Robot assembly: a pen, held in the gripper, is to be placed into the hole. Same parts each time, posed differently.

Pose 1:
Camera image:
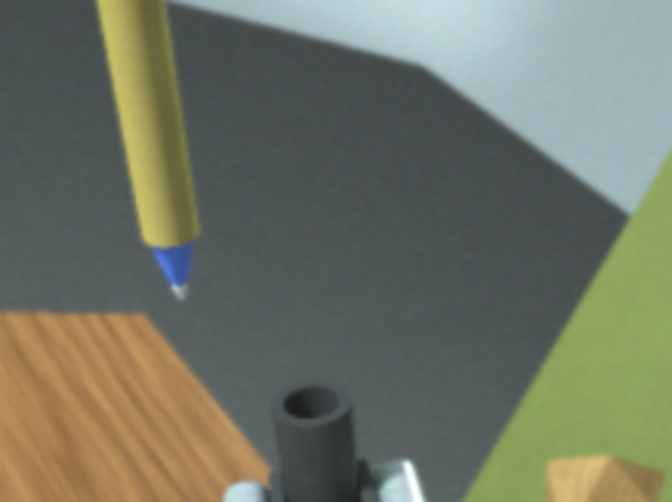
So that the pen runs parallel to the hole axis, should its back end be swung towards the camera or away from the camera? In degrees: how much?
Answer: 1° away
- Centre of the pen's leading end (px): [181, 297]

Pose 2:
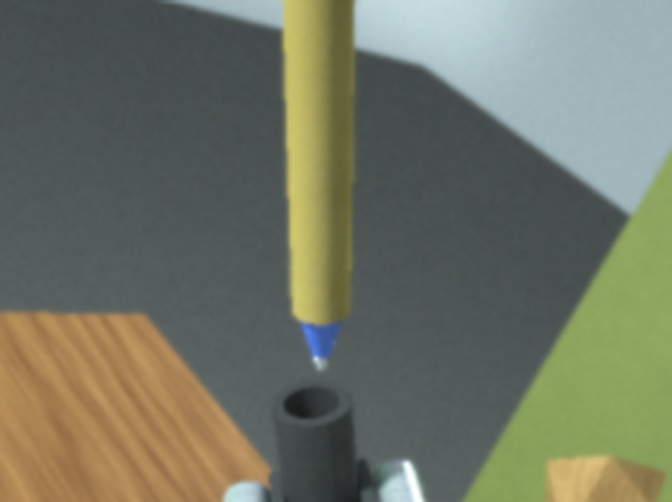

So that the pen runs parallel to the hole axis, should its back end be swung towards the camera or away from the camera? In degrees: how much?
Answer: 3° away
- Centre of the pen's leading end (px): [321, 368]

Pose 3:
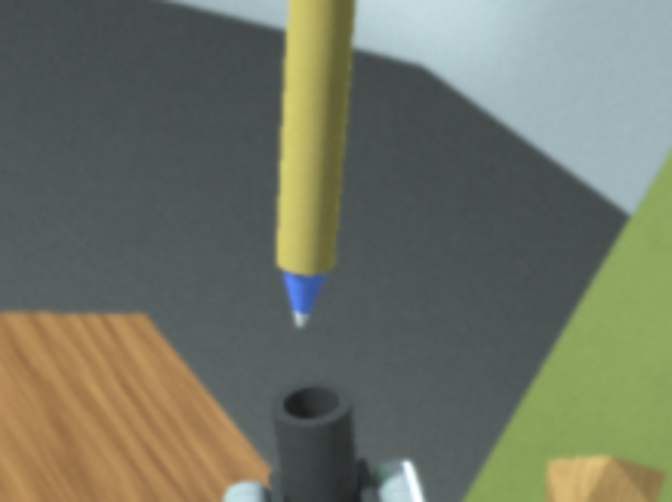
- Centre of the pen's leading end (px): [301, 325]

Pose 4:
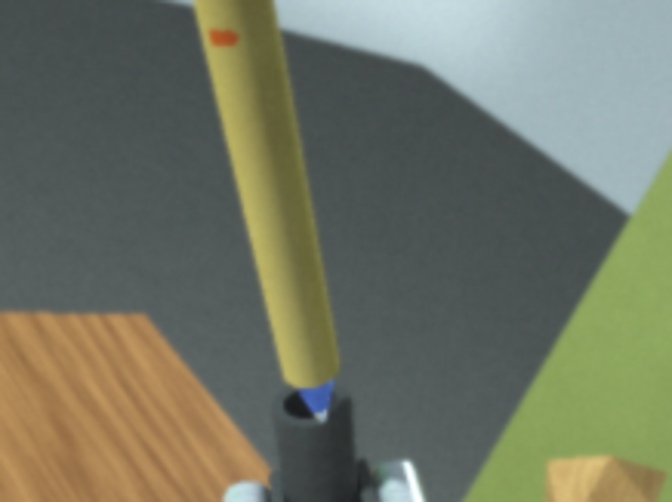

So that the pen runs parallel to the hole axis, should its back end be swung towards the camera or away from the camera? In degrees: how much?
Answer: 9° away
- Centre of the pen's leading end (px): [322, 419]

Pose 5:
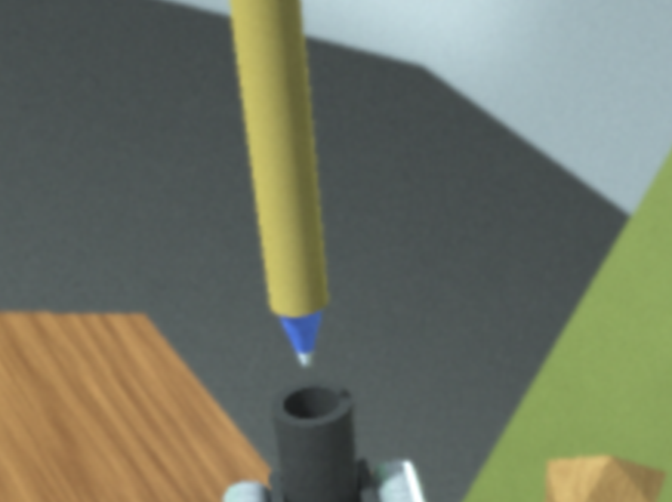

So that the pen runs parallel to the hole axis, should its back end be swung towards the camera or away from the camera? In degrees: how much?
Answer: 0°
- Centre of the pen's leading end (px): [306, 364]

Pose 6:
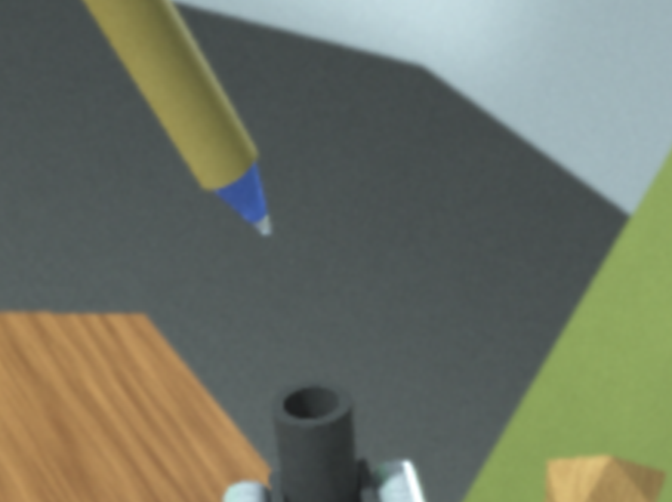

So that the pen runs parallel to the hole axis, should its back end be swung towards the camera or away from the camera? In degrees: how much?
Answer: 6° away
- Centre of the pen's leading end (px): [267, 232]

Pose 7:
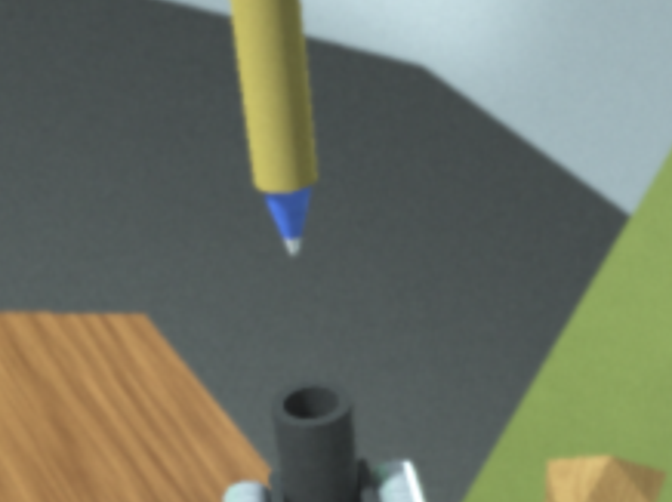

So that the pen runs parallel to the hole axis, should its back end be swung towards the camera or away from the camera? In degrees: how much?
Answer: 0°
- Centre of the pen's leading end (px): [294, 253]

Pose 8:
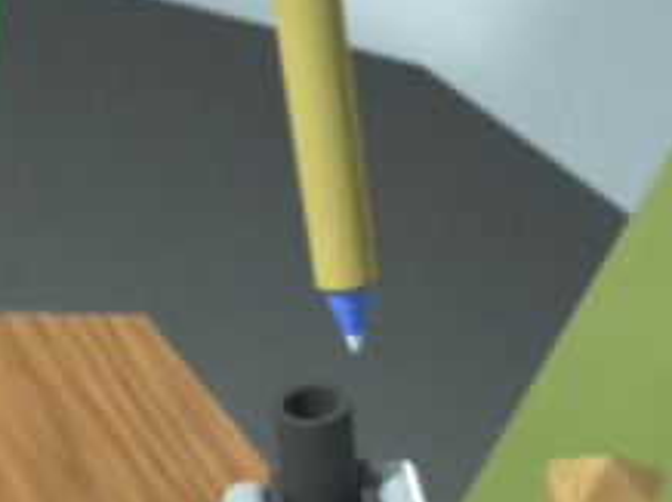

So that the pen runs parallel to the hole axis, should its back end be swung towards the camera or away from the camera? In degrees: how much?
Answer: 10° towards
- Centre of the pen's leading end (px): [356, 350]
